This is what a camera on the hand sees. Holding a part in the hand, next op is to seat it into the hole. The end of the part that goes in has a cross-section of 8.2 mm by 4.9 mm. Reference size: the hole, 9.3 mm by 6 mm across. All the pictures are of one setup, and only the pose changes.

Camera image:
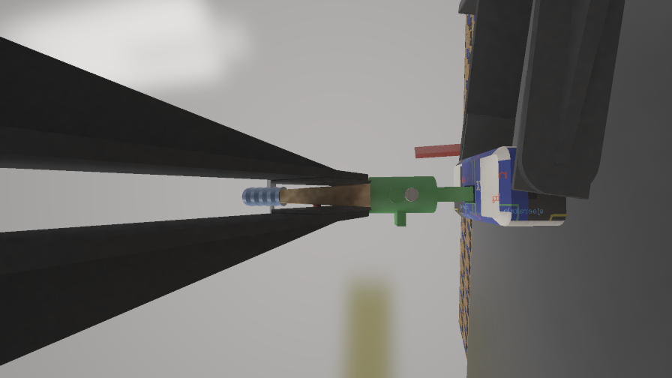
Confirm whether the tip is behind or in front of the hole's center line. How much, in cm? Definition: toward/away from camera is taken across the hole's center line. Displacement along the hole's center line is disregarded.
0.00 cm
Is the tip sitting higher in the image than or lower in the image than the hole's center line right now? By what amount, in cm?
0.00 cm
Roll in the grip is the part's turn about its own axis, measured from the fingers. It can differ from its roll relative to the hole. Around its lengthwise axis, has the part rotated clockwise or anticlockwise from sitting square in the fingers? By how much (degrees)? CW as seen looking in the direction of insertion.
0°
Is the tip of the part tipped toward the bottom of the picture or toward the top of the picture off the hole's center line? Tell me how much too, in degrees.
0°
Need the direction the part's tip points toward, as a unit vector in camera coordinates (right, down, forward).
[1.00, -0.01, -0.07]

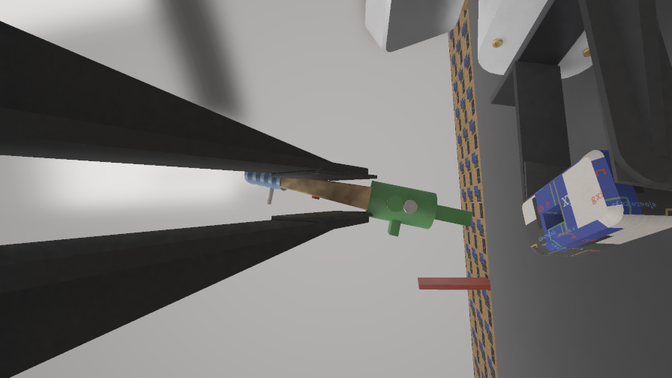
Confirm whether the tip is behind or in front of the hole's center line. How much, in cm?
behind, 0.13 cm
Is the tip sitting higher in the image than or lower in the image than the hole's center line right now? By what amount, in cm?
lower, 0.15 cm
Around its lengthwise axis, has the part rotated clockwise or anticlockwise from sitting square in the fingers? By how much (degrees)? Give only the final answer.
0°
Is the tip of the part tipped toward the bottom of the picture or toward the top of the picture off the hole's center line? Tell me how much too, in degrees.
down, 10°
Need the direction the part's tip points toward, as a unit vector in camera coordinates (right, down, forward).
[0.98, 0.20, -0.08]

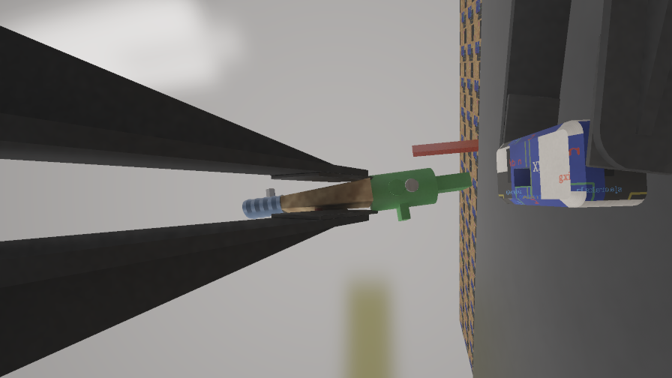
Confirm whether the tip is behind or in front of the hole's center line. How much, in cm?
behind, 0.83 cm
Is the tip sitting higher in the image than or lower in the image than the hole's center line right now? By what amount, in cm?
lower, 0.07 cm
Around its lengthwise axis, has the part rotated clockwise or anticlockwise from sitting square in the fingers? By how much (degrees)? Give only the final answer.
anticlockwise, 9°
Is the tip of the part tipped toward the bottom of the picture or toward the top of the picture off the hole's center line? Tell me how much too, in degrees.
up, 5°
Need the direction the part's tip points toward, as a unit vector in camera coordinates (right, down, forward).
[0.99, -0.13, -0.02]

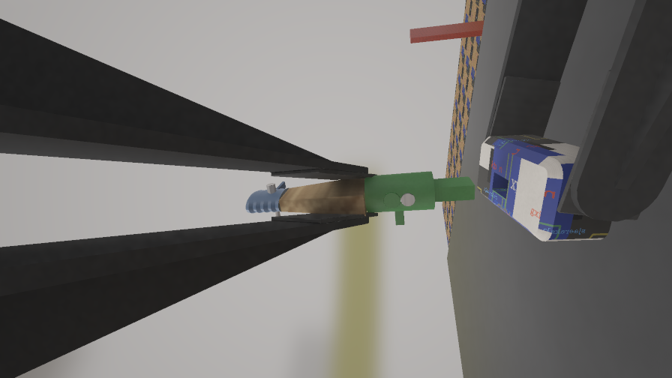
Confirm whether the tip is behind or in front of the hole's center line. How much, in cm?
behind, 0.14 cm
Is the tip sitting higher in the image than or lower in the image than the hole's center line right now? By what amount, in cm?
lower, 0.05 cm
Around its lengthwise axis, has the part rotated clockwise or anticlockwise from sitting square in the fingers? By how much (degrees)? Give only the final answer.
clockwise, 23°
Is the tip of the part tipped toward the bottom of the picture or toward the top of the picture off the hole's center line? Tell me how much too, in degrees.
up, 1°
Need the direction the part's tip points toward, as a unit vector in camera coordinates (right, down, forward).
[0.98, -0.07, -0.21]

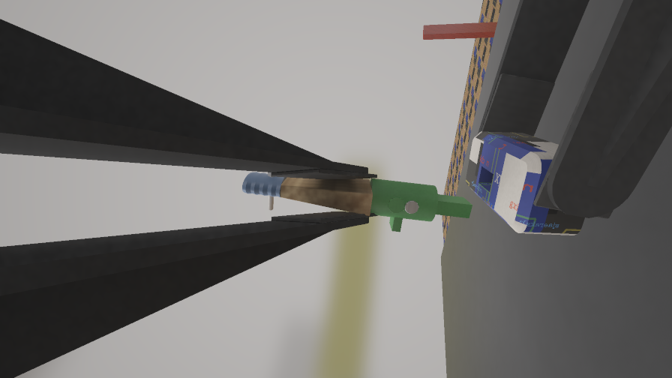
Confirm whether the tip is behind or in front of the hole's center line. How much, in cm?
behind, 0.59 cm
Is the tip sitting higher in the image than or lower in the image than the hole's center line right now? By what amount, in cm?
lower, 1.00 cm
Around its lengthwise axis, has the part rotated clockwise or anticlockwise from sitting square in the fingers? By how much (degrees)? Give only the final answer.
clockwise, 18°
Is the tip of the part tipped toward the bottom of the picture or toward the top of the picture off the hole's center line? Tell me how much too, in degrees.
down, 5°
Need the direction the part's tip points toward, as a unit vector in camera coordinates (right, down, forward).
[0.99, 0.12, -0.02]
